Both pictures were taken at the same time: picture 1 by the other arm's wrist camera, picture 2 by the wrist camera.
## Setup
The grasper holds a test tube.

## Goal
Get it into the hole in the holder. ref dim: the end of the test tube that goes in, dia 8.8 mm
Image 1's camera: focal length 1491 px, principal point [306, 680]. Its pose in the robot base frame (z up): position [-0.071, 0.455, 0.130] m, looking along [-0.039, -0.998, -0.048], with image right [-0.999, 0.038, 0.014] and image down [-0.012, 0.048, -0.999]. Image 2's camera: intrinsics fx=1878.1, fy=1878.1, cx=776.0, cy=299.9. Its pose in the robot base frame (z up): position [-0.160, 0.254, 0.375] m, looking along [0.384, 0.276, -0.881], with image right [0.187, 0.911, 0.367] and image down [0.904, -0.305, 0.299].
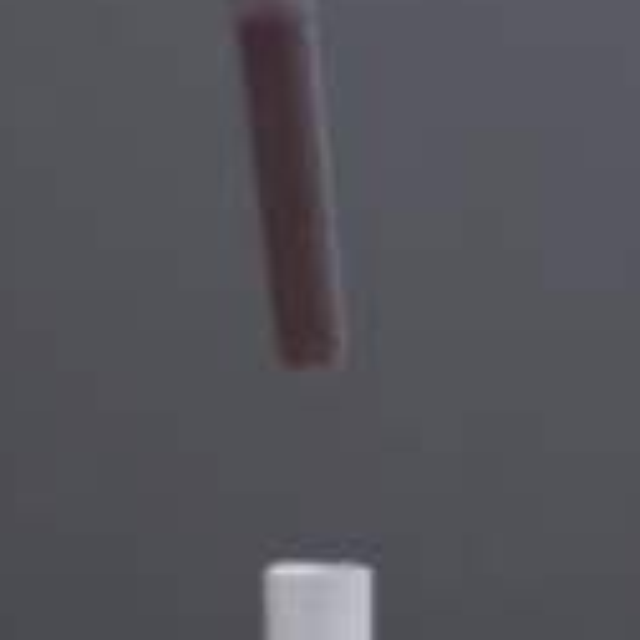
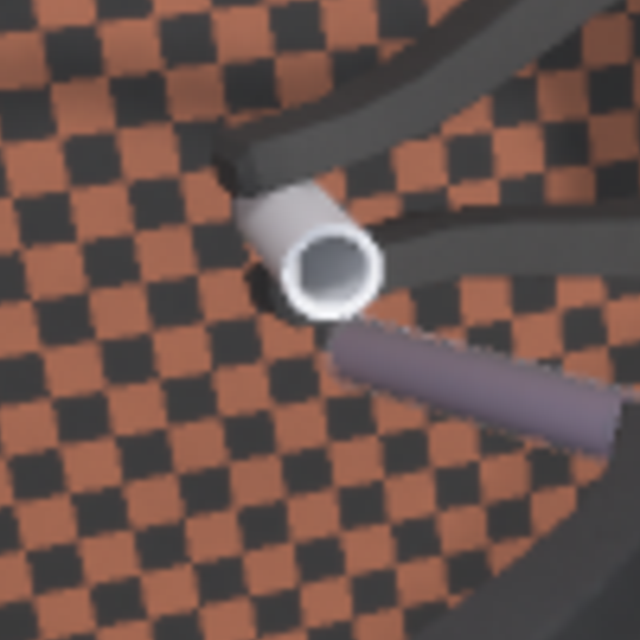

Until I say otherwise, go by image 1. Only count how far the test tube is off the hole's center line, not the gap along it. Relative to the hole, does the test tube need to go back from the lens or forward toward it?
Forward toward the lens, 4.6 mm.
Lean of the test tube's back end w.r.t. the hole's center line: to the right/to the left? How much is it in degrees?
left, 6.0 deg
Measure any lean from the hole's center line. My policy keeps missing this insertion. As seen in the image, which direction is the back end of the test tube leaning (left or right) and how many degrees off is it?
Left, 6.0 degrees
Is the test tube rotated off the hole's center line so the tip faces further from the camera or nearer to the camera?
further
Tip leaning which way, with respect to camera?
Away from the camera.
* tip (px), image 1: [311, 361]
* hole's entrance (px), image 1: [318, 569]
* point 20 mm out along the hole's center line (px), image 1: [318, 404]
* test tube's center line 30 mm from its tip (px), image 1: [283, 117]
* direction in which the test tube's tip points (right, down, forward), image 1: [0.11, 0.78, 0.61]
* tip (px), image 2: [347, 349]
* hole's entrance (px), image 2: [333, 272]
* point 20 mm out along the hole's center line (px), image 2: [371, 317]
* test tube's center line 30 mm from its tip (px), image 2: [544, 405]
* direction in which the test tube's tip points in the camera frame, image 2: [-0.84, -0.19, 0.50]
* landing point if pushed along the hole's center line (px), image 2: [300, 288]
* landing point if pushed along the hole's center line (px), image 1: [311, 567]
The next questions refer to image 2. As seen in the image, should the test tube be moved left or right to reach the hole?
Right
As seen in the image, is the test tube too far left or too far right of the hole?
Too far left
